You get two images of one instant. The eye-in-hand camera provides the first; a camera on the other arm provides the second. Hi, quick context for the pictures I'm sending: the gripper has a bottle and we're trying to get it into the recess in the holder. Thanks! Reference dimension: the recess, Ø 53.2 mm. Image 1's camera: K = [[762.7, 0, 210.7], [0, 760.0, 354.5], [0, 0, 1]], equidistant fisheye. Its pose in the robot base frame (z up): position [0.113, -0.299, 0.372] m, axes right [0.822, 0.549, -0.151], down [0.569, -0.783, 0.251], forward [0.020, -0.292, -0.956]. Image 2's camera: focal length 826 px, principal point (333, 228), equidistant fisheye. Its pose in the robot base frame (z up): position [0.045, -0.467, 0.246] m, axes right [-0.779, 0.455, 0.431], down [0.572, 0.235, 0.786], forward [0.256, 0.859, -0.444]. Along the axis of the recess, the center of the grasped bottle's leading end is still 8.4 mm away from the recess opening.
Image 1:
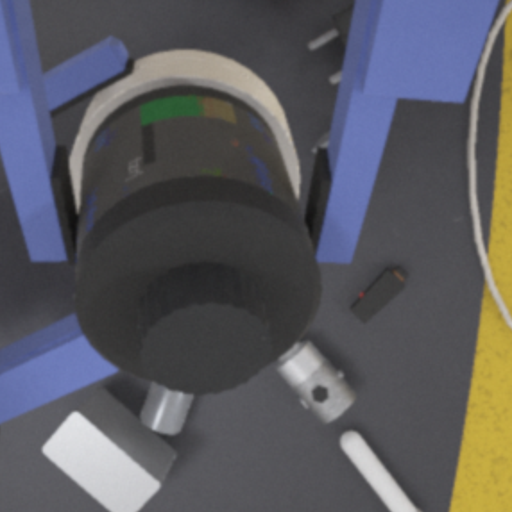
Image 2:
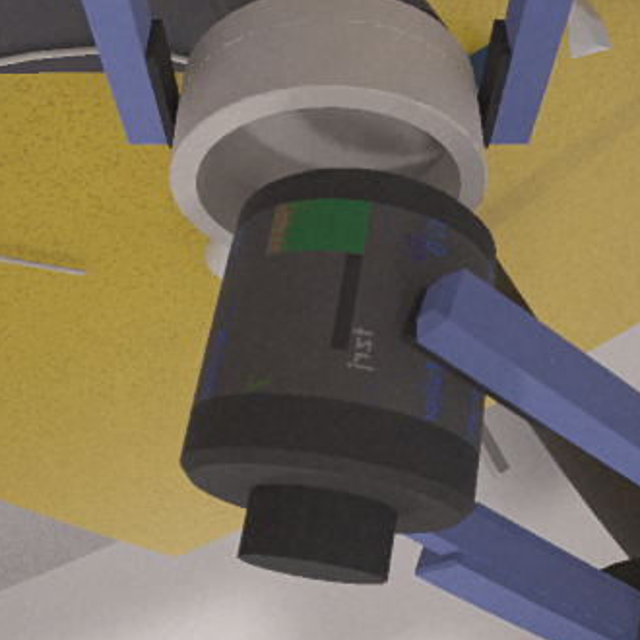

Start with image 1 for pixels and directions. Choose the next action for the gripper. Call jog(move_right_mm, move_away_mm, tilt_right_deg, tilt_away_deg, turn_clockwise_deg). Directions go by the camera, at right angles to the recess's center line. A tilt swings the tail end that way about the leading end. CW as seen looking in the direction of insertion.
jog(0.7, 8.5, -5, -8, 0)

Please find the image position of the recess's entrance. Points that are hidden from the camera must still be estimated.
(183, 185)

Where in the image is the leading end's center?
(181, 170)

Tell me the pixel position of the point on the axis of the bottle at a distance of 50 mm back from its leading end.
(198, 298)

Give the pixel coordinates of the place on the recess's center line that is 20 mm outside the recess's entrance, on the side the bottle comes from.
(182, 220)

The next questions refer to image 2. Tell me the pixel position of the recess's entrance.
(328, 192)

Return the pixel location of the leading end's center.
(367, 237)

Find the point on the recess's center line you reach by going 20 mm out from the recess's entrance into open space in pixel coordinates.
(328, 280)

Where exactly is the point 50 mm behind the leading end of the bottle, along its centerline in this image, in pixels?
(326, 483)

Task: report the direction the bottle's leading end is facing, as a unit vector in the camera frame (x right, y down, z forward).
[0.16, -0.85, 0.51]

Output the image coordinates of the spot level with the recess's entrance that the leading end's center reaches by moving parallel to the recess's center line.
(366, 202)

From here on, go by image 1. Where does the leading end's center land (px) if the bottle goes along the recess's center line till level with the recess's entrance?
(182, 157)

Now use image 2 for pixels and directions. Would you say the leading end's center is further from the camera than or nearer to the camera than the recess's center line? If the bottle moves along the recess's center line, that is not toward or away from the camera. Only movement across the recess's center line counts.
Further

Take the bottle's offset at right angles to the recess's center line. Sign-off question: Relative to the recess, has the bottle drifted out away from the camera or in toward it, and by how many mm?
Out away from the camera, 3.9 mm
